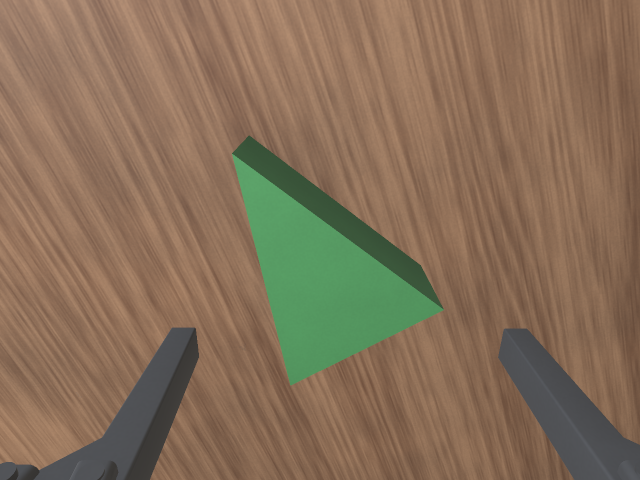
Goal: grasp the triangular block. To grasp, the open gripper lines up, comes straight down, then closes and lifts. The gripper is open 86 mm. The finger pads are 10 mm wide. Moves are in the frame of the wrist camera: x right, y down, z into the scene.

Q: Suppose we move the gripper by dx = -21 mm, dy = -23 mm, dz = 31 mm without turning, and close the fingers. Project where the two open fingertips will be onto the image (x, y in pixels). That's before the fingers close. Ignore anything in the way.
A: (163, 258) and (405, 259)

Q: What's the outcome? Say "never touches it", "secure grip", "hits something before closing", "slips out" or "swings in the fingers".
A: hits something before closing

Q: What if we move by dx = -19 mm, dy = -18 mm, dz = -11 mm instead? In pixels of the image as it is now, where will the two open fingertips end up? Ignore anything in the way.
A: (109, 283) and (444, 284)

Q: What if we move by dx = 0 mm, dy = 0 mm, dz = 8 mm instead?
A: (205, 336) and (489, 337)
